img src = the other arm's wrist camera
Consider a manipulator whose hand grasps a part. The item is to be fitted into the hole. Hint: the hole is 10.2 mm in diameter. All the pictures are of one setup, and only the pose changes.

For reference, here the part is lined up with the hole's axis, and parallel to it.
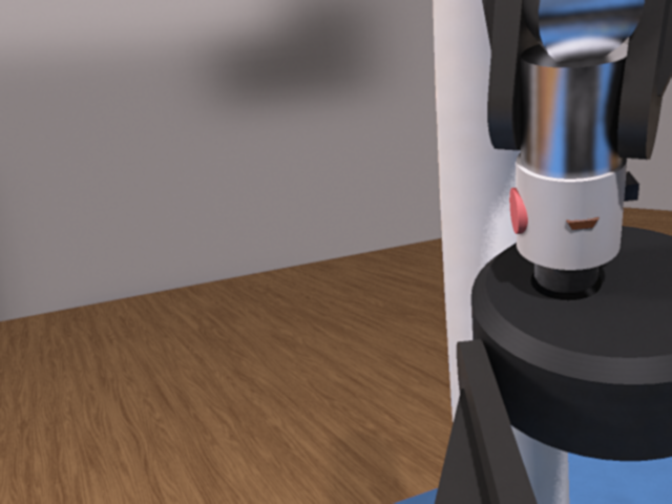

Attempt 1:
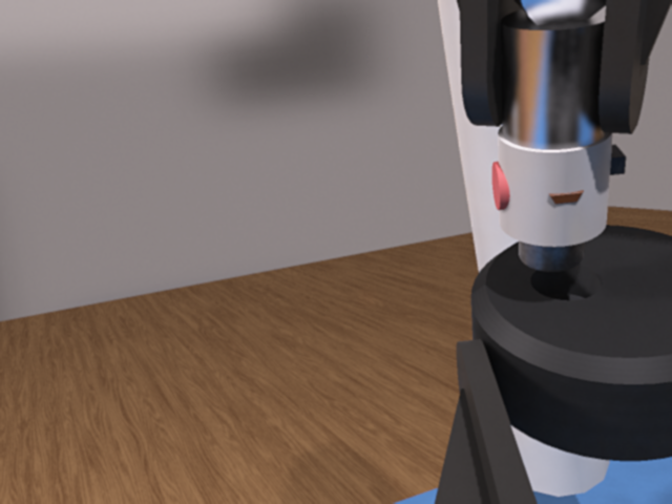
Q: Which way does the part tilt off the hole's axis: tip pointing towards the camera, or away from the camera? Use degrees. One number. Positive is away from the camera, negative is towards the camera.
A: 0
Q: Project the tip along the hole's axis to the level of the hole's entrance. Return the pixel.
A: (549, 289)

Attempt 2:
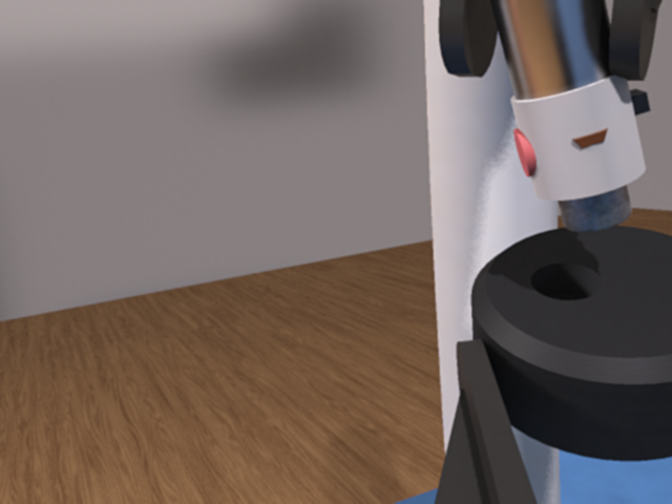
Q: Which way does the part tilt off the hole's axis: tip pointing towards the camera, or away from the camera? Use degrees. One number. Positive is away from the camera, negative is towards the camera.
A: -8
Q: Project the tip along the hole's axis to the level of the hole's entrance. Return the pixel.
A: (593, 292)

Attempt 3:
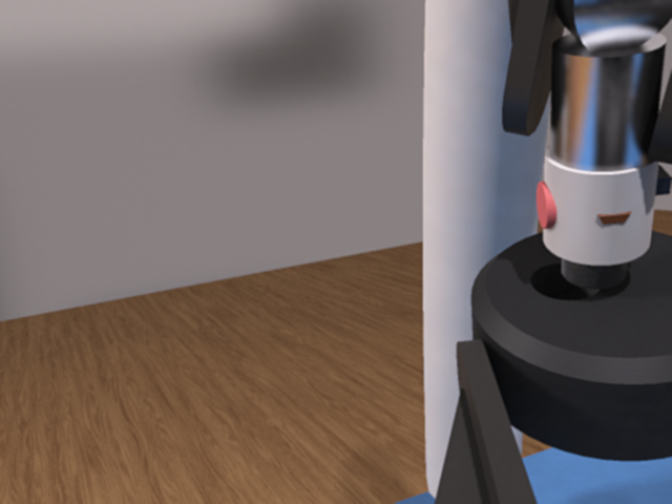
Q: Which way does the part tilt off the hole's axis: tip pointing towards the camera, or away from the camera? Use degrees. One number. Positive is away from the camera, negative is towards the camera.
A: 0
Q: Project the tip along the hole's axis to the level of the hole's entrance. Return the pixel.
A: (592, 283)

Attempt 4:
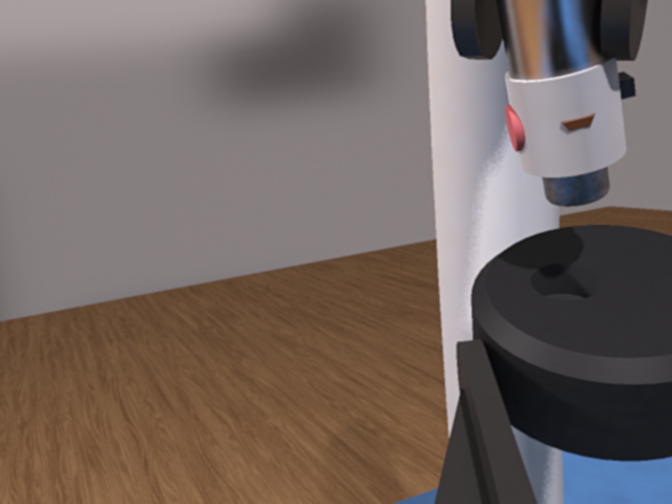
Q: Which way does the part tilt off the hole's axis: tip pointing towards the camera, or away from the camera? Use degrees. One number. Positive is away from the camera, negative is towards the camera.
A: -2
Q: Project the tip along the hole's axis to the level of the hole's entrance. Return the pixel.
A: (574, 267)

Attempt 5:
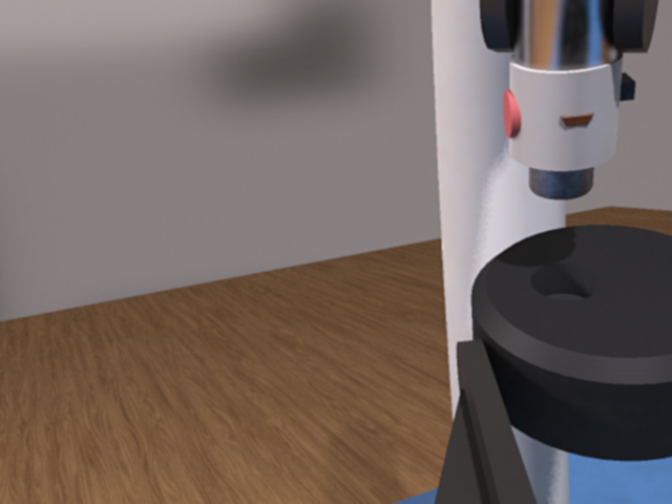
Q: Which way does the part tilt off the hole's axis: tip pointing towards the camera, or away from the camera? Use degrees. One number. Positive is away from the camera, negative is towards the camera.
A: 0
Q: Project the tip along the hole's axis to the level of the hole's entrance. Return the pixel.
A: (557, 264)

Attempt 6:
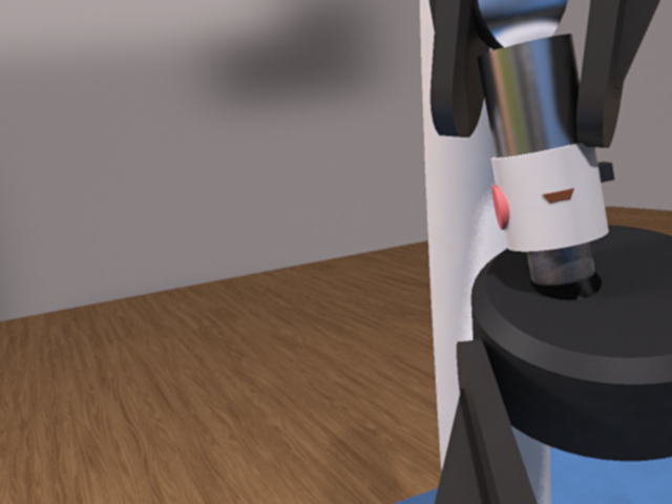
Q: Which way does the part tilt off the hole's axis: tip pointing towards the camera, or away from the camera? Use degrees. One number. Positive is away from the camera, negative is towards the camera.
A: -19
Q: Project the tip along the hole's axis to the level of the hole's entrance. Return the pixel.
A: (562, 286)

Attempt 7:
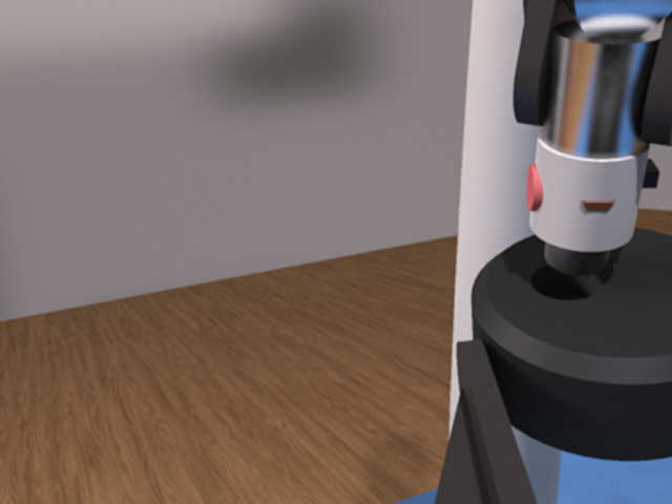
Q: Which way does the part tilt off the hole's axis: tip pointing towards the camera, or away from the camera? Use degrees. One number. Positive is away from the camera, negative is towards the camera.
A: 0
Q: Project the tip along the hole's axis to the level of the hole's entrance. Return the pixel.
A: (574, 276)
